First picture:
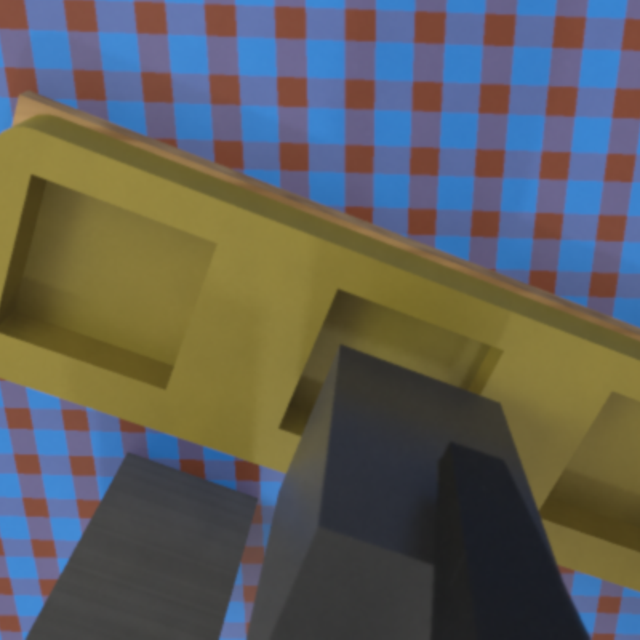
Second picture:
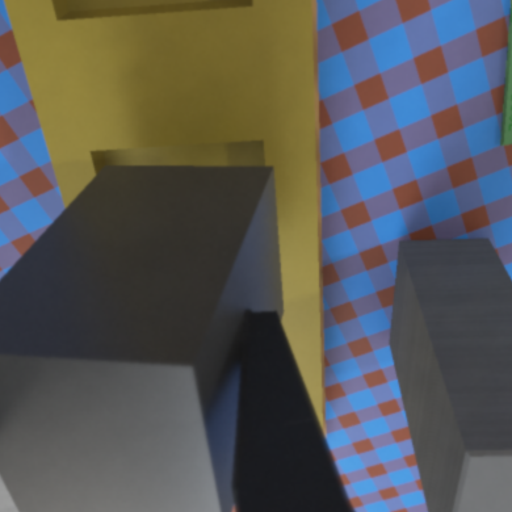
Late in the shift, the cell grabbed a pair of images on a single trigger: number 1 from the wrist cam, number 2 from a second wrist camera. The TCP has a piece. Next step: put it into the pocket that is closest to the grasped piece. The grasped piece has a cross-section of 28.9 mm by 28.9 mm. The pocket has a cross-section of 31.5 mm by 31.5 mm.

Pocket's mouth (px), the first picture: [388, 390]
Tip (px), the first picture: [388, 447]
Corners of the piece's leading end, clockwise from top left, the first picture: [340, 343], [500, 402], [433, 543], [278, 491]
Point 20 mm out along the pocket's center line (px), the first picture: [383, 463]
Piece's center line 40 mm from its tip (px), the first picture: [394, 620]
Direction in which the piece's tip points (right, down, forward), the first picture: [-0.05, -0.22, 0.97]
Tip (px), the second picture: [199, 242]
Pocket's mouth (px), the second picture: [189, 224]
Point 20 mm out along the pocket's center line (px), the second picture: [175, 279]
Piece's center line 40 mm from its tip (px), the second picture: [119, 398]
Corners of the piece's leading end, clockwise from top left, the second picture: [105, 165], [273, 166], [284, 311], [139, 304]
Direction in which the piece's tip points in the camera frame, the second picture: [0.17, -0.61, 0.77]
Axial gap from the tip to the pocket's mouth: 11 mm
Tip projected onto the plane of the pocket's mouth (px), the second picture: [205, 214]
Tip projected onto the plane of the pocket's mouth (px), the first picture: [390, 408]
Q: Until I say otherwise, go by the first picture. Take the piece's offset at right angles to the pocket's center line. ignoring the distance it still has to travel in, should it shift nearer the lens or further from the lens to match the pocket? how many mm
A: nearer the lens, 4 mm
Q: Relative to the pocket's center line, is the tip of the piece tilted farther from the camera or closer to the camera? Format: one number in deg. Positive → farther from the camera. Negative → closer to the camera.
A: +9
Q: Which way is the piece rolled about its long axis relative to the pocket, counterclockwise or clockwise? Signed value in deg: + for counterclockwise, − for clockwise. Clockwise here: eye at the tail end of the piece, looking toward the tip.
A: 0
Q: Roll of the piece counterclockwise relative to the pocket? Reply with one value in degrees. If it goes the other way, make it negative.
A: 0
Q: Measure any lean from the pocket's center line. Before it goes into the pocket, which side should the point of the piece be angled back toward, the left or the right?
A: It should be angled back toward the right.
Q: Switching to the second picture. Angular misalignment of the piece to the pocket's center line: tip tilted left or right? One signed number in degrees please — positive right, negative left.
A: +9
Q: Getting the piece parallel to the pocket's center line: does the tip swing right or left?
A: Left
